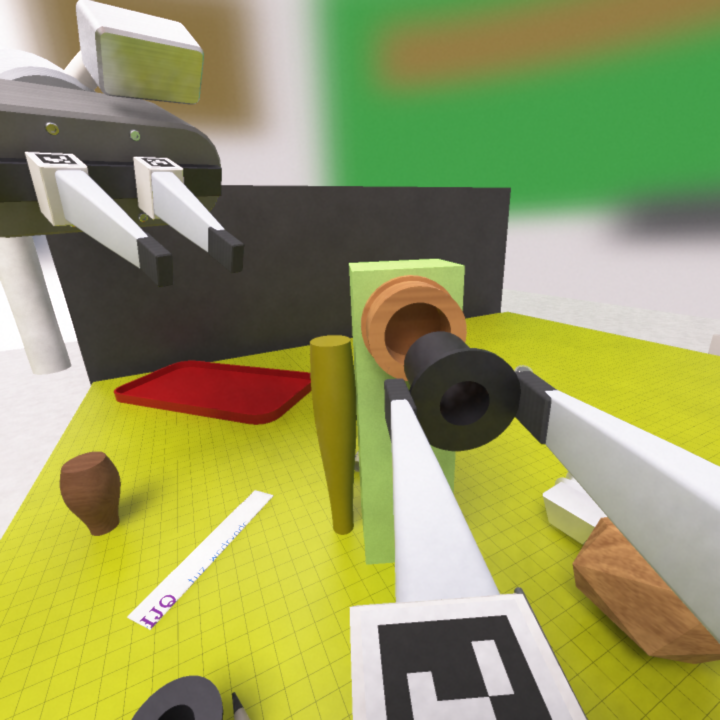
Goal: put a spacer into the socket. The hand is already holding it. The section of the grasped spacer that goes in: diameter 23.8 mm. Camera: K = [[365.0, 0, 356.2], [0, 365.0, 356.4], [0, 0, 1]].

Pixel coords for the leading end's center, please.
(436, 363)

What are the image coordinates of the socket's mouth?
(417, 335)

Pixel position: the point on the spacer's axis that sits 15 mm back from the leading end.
(449, 382)

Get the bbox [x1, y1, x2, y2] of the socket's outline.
[384, 302, 451, 367]

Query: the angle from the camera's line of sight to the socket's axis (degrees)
19.4

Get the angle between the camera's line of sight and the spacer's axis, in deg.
28.0

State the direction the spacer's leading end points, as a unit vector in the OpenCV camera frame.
[-0.06, -0.38, 0.92]

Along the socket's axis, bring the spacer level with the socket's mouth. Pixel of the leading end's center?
(423, 345)

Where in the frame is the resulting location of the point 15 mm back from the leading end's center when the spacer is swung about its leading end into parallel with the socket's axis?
(449, 379)

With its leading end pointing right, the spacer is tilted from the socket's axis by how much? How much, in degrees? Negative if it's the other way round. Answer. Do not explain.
-1.1

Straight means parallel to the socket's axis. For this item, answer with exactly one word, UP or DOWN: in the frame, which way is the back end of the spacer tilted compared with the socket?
DOWN

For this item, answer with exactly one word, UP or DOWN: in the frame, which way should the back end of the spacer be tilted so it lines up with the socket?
UP

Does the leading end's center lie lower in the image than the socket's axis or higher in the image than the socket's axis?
lower
